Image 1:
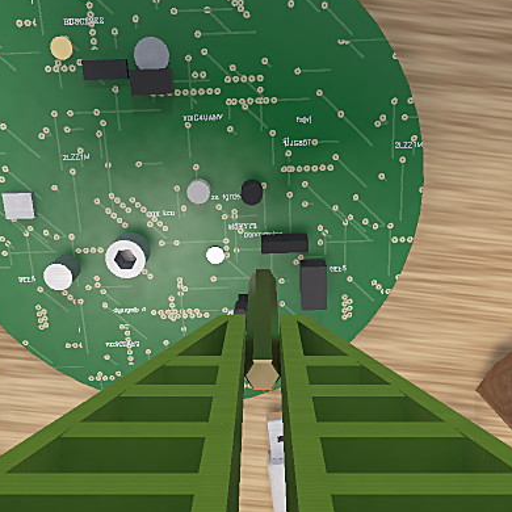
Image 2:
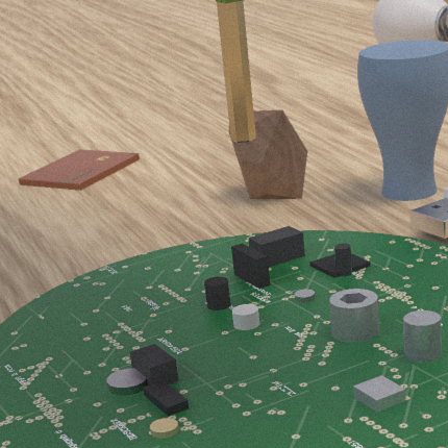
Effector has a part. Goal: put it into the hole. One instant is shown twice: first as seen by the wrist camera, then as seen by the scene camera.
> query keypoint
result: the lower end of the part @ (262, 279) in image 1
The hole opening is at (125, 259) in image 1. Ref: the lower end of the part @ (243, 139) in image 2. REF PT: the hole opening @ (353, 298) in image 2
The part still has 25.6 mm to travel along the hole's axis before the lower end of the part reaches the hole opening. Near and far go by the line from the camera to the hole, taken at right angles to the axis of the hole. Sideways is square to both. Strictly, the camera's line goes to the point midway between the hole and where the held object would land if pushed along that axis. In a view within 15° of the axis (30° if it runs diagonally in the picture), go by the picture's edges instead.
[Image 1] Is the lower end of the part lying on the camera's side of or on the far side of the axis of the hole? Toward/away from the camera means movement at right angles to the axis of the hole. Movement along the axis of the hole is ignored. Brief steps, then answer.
Image 1: tip at (262, 279), hole at (125, 259)
Image 2: tip at (243, 139), hole at (353, 298)
Let g be the gap along the axis, d the offset away from image 1's camera, and s the offset to the right in image 1
s ≈ 28.4 mm
In image 1 it looks -11.3 mm out along the axis: 0.36 g + 0.9 d - 0.24 s = -11.3
In image 2 it looks 33.4 mm out along the axis: 0.92 g + 0.08 d + 0.39 s = 33.4
Solving: g = 25.6 mm, d = -15.2 mm
So: camera's side

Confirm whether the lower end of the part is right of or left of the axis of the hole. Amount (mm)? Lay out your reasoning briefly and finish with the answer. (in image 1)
Tip at (262, 279), hole at (125, 259)
Gap along the axis ≈ 25.6 mm
Pushed straight in, it lands at (262, 242)
Its miss has a component of 123.3 px right
Scale that way ≈ 4.35 px/mm
Offset = 123.3 / 4.35 = 28.3 mm
So: right, 28.3 mm

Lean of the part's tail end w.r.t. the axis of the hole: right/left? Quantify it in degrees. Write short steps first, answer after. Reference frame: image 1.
Tip at (262, 279)
30 mm back along its center line: (262, 347)
If it were straight, that would be at (262, 347)
The difference has a component of 0.0 px left
At about 6.75 px/mm, that's 0.0 / 6.75 = 0.0 mm
Its tail end leans asin(0.0 / 30) = 0° that way
So: 0 deg

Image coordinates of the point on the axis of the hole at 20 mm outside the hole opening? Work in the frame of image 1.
(104, 289)

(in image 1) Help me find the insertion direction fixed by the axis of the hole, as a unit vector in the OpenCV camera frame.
[0.00, -0.33, 0.95]

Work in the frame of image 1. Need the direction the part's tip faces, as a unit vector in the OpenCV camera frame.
[0.00, -0.33, 0.95]

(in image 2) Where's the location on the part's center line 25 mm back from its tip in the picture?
(230, 12)

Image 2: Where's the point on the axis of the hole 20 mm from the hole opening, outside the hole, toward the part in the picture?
(347, 198)

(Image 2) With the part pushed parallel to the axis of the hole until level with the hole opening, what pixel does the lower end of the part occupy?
(255, 257)

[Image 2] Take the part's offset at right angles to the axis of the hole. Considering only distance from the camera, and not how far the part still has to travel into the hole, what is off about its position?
It is too far from the camera
